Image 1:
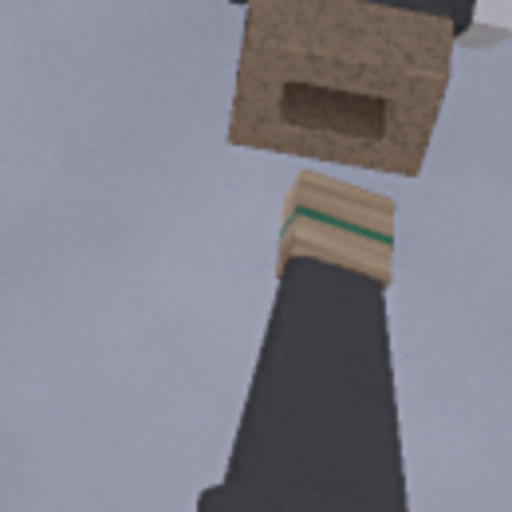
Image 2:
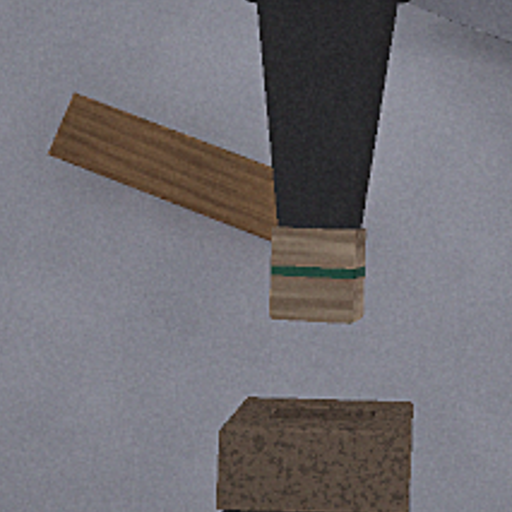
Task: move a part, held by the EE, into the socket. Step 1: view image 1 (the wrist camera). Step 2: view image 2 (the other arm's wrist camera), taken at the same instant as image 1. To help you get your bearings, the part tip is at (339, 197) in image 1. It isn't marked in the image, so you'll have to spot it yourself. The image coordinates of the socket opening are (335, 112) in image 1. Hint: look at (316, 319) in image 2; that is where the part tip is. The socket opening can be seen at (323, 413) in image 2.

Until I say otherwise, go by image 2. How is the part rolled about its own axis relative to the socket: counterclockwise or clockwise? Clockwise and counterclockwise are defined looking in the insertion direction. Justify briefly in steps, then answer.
Across its tip, its midline runs from (277, 316) to (355, 321)
Matched to the socket, that would run from (275, 318) to (357, 320)
So it's rolled about 13° clockwise
Final answer: clockwise

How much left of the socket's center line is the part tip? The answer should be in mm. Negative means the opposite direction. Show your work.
Tip at (316, 319), socket at (323, 413)
Gap along the axis ≈ 11.3 mm
Pushed straight in, it lands at (312, 410)
Its miss has a component of 10.2 px left
Scale that way ≈ 8.17 px/mm
Offset = 10.2 / 8.17 = 1.2 mm
Final answer: 1.2

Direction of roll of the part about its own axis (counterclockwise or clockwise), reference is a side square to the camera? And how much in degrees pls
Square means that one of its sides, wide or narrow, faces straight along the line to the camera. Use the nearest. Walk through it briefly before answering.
Across its tip, its midline runs from (277, 316) to (355, 321)
Square to the camera, that would run from (274, 318) to (357, 319)
So it's rolled about 19° clockwise
Final answer: 19° clockwise

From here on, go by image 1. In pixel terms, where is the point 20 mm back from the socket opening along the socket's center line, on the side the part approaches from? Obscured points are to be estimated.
(322, 250)

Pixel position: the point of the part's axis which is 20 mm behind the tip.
(327, 347)

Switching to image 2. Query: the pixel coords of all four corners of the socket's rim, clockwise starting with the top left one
(277, 405), (374, 408), (371, 421), (268, 418)

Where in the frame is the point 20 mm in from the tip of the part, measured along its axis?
(321, 158)

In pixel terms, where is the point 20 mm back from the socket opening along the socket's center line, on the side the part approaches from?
(329, 249)

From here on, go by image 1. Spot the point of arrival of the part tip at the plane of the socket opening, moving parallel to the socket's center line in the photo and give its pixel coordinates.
(346, 122)

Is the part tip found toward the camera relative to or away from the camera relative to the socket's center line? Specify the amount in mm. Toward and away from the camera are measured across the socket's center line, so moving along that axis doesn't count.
1.3 mm away

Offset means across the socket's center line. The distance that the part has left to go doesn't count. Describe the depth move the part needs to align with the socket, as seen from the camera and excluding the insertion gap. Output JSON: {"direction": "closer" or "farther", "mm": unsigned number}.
{"direction": "closer", "mm": 1.3}
